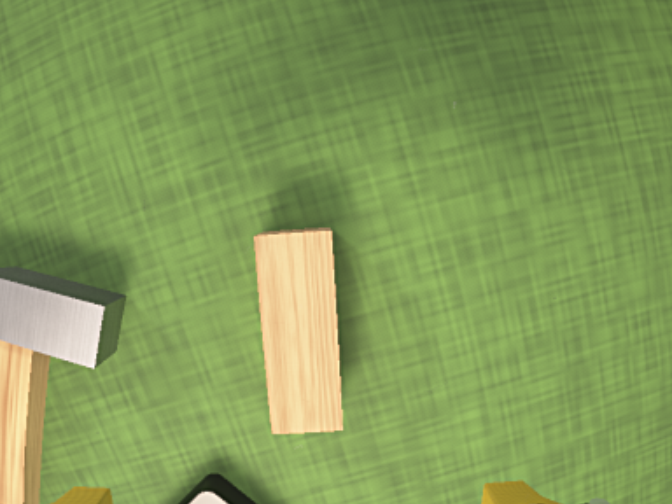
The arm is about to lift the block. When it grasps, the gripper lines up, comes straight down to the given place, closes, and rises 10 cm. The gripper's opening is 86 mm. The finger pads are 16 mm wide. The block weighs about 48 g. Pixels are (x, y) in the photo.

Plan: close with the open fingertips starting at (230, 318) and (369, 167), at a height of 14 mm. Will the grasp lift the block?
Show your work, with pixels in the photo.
Way in: clear.
The fingers overlap it by 20 mm from their tips.
They meet a corner or a slope.
That's too steep for friction to hold.
Answer: No
